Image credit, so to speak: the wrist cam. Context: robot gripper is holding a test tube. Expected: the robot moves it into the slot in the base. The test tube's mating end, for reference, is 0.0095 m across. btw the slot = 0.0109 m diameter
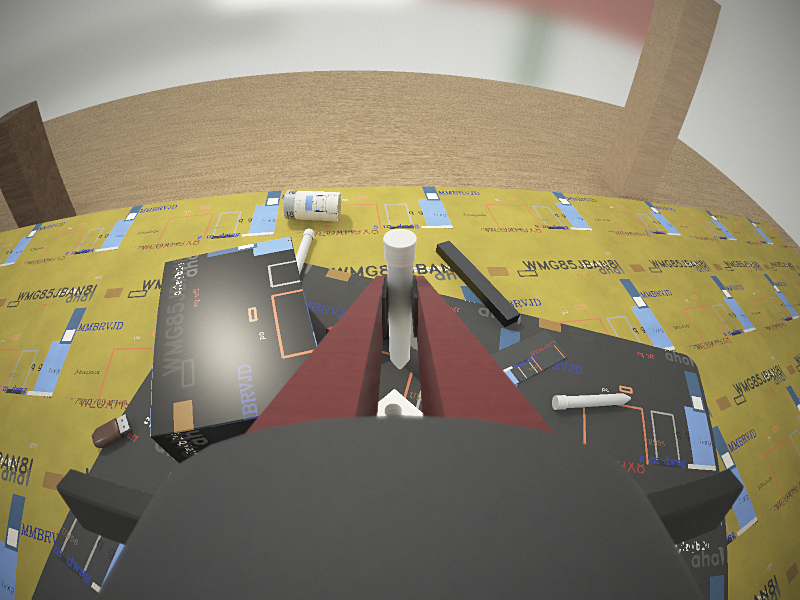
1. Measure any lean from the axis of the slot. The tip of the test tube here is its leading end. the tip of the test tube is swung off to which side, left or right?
right
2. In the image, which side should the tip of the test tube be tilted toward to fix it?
Left
